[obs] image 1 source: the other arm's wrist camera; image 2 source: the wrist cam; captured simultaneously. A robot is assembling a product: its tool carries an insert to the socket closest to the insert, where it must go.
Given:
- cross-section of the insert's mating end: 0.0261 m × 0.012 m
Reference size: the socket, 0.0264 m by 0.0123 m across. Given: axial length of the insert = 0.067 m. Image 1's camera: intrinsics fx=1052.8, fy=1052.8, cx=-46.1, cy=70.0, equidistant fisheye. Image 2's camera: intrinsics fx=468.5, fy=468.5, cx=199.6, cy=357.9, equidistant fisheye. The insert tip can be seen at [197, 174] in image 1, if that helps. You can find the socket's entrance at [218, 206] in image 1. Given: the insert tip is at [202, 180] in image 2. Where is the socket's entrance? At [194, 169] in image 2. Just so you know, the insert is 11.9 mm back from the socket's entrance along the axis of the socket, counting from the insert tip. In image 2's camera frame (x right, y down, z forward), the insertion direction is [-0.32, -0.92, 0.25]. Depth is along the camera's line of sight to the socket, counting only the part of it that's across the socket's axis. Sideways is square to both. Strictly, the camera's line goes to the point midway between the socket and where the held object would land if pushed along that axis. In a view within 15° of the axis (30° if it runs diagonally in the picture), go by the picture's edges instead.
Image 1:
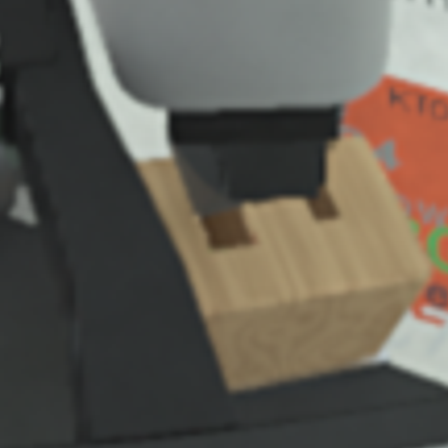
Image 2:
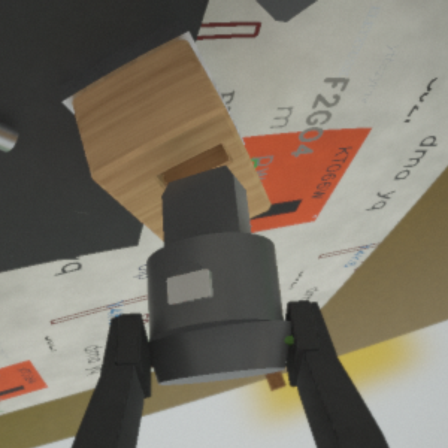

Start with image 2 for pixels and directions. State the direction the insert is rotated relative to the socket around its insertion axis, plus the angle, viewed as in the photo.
counterclockwise, 6.2°
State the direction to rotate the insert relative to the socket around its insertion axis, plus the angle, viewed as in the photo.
clockwise, 6.2°
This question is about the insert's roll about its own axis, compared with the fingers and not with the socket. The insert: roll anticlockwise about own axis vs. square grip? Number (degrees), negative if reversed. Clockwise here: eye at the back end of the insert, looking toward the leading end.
23.1
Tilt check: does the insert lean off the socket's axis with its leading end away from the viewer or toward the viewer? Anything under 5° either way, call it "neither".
neither
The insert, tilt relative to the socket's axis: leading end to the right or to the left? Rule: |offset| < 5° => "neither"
Right
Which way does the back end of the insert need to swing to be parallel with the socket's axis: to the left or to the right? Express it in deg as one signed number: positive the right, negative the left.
15.4
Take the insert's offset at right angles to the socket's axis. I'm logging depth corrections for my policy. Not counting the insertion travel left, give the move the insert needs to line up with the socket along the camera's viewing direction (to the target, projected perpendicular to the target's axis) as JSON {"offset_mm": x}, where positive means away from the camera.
{"offset_mm": 8.5}
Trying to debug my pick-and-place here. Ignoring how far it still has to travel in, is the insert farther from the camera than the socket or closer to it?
Closer
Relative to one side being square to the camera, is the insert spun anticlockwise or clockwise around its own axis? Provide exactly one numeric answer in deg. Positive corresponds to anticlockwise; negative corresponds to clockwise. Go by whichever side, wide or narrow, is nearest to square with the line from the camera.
22.5
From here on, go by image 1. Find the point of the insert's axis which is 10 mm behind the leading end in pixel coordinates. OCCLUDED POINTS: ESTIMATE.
[209, 156]
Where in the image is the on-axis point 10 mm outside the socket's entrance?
[227, 182]
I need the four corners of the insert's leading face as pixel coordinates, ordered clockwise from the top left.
[166, 141], [199, 134], [227, 207], [194, 215]
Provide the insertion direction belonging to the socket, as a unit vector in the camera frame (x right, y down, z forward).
[-0.06, 0.72, 0.69]
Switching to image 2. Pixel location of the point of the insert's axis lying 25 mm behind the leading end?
[208, 245]
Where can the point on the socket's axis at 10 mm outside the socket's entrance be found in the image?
[203, 189]
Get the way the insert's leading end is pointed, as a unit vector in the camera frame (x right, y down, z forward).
[-0.07, -0.98, 0.17]
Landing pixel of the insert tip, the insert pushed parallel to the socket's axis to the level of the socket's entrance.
[191, 155]
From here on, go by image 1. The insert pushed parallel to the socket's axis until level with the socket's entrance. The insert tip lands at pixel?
[186, 203]
